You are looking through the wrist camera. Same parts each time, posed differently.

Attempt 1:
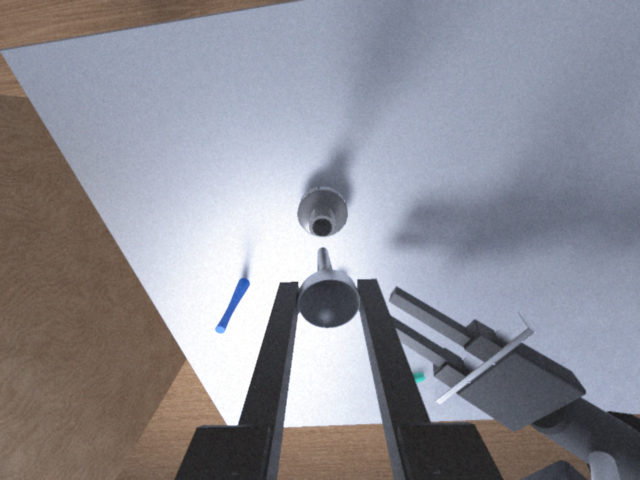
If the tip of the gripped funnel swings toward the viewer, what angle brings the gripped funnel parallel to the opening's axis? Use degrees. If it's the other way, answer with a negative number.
4

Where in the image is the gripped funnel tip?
(322, 252)

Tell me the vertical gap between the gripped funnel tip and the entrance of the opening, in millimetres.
27.3

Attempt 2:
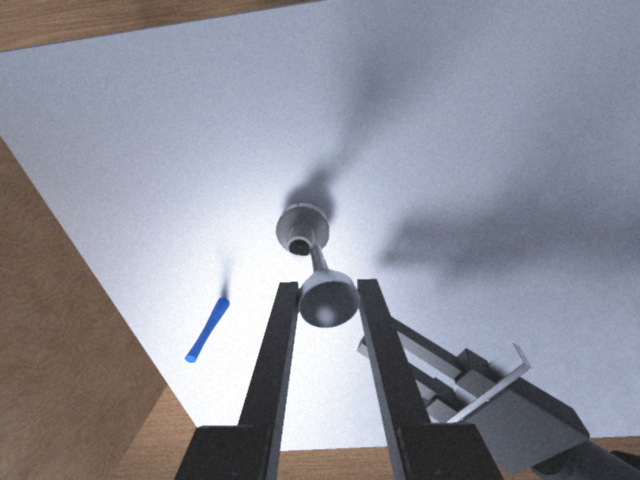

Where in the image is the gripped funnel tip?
(315, 249)

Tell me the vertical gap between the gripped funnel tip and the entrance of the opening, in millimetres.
3.2

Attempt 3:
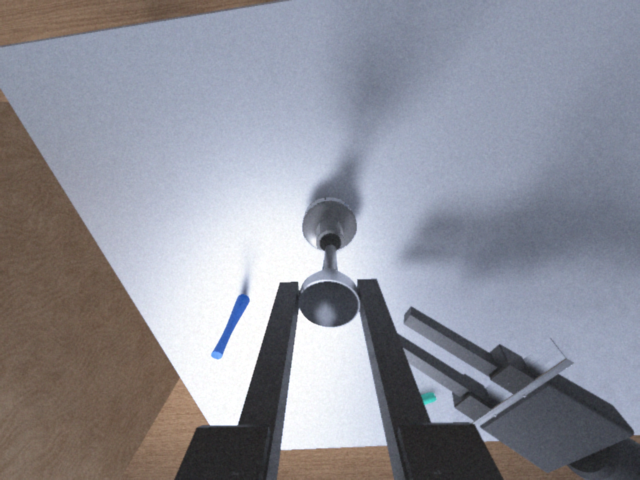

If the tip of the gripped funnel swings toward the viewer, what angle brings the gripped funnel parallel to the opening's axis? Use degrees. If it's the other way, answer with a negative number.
0

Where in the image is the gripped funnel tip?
(330, 249)

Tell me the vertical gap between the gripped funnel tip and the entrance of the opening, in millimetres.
2.4

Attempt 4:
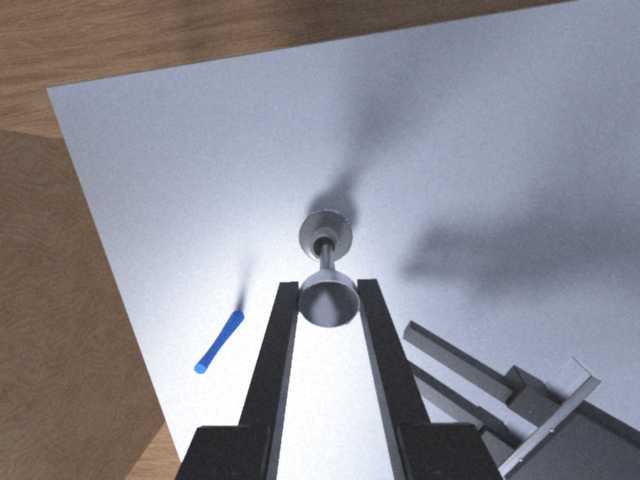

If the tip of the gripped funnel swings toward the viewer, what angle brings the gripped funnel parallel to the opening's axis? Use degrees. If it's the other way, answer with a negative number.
-11

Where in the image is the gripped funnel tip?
(326, 249)

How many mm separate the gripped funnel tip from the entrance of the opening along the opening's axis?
Can't tell exactly at this size: roughly 0 to 13 mm. A closer look would help.

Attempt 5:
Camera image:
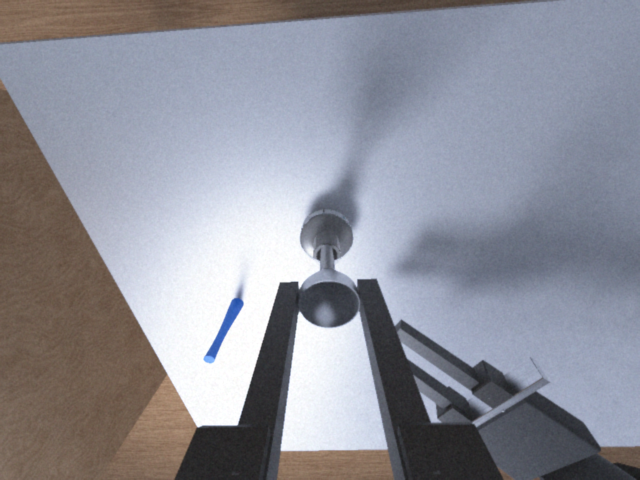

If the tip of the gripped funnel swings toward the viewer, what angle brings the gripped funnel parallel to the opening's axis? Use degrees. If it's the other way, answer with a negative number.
0

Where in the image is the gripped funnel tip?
(326, 249)

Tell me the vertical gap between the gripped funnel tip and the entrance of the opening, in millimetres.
2.4
